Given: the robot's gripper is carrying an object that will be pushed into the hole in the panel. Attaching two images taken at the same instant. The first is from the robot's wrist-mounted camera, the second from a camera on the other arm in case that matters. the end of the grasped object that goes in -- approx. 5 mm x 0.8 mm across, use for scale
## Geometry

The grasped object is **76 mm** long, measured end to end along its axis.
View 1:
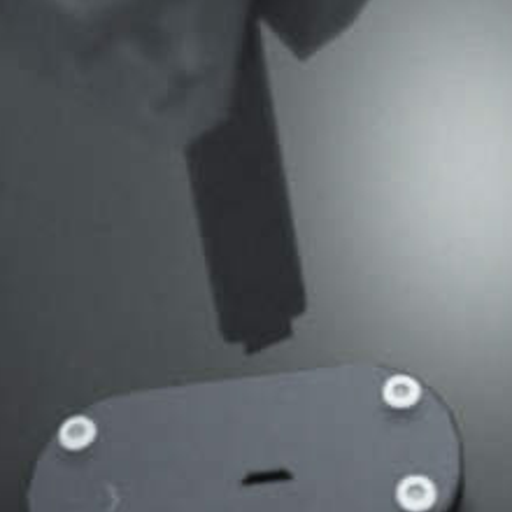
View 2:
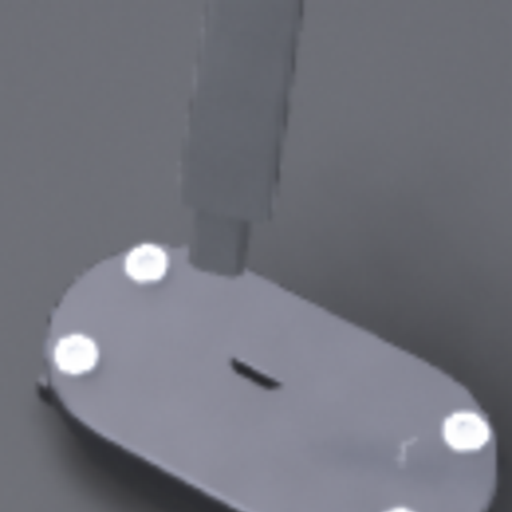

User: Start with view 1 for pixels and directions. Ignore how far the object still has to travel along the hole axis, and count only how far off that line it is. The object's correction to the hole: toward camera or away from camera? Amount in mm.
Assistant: Toward camera, 2.4 mm.

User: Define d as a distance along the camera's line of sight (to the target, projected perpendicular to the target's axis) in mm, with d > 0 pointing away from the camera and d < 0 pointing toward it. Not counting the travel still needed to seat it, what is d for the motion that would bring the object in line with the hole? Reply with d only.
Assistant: -2.4

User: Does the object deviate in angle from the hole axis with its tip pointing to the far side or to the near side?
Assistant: far side

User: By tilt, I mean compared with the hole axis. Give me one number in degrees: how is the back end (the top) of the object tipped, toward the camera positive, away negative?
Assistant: +17°

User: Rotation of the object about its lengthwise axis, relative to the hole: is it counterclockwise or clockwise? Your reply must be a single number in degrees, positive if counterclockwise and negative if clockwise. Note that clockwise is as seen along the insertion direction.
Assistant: 19

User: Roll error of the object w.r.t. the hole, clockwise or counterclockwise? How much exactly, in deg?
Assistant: counterclockwise, 19 degrees

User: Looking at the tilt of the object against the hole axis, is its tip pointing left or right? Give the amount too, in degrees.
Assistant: 0 degrees

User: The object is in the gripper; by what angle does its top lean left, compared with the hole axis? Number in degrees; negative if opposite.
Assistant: 0
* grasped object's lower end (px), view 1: (268, 343)
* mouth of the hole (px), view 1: (266, 476)
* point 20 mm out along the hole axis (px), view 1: (238, 359)
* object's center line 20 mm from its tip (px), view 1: (252, 260)
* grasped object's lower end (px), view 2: (214, 271)
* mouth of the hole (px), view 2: (255, 374)
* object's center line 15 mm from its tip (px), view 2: (235, 130)
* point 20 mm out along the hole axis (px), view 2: (259, 250)
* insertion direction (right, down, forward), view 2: [-0.02, 0.47, 0.88]
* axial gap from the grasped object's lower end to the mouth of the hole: 18.2 mm
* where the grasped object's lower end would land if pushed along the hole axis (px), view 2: (213, 382)
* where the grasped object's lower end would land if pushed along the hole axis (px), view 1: (291, 449)

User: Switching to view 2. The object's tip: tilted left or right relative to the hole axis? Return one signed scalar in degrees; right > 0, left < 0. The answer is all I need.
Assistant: -6

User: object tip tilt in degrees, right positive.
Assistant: -6
